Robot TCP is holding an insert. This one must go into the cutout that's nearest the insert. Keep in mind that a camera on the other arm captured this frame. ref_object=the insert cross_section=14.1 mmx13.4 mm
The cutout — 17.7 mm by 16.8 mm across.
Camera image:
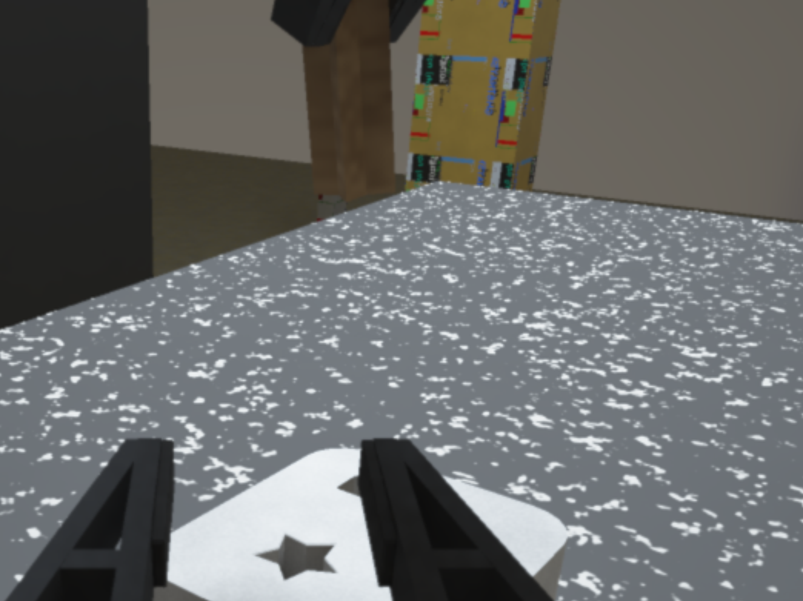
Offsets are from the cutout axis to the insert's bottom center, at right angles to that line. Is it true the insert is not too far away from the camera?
No
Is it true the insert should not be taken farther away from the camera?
Yes
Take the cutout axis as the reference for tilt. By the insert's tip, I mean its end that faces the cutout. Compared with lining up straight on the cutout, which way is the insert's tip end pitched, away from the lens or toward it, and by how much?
Away from the lens, 5.4°
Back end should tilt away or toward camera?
away
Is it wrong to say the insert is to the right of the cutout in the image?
No
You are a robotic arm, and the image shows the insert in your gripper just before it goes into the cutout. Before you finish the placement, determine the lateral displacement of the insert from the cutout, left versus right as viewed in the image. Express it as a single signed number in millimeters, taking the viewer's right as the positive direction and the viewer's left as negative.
+6.5 mm
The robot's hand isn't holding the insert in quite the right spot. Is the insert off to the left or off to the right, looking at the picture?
It's off to the right.
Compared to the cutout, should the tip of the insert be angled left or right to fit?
Left.
